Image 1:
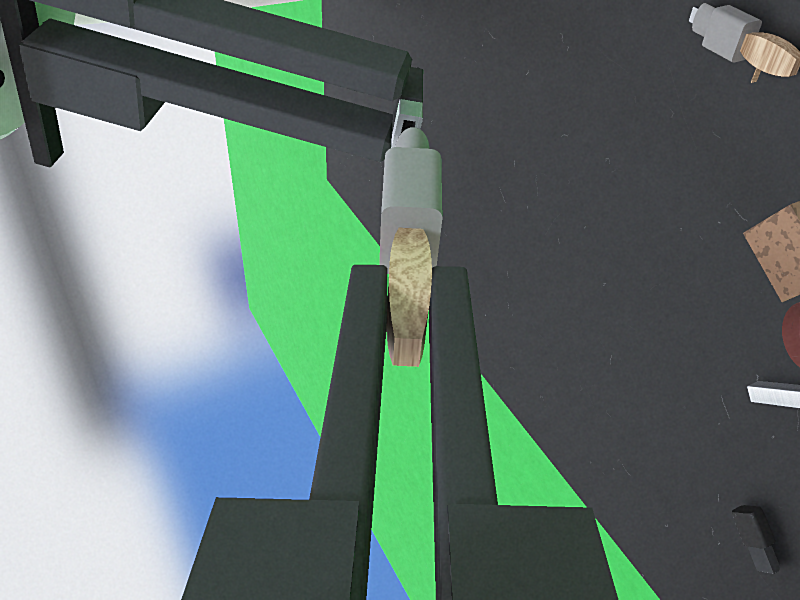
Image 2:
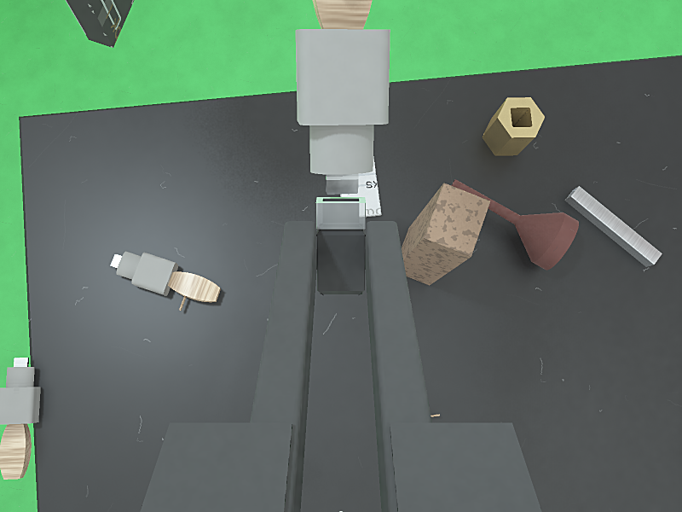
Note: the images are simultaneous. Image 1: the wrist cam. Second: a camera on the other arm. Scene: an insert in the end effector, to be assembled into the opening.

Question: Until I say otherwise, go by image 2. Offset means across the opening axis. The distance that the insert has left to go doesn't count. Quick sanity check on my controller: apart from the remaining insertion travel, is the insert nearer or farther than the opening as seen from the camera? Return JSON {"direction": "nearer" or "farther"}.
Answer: {"direction": "farther"}
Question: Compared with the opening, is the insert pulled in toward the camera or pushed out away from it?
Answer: Pushed out
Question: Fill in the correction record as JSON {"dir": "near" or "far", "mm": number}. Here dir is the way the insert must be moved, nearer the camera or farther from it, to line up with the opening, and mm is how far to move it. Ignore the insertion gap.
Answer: {"dir": "near", "mm": 1.5}
